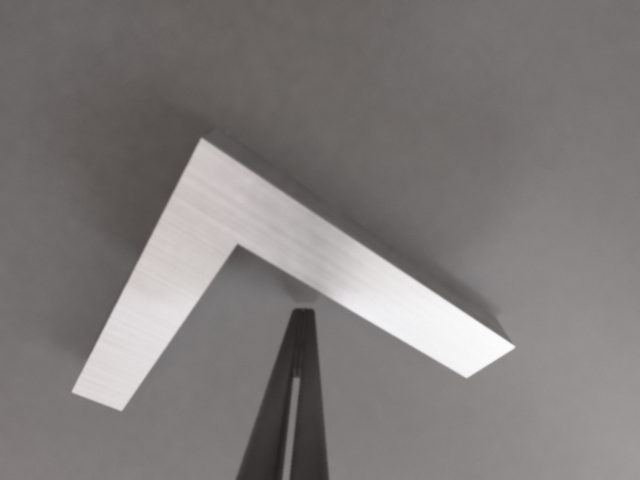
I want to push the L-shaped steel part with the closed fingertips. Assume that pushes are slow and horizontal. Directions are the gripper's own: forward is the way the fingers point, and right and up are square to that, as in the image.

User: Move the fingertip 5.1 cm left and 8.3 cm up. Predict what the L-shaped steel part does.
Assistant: It slides, and turns counterclockwise by about 20° (seen from above).

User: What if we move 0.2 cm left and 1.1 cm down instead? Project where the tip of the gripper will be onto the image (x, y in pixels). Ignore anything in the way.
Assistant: [301, 331]

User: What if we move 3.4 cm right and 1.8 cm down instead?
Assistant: [383, 343]
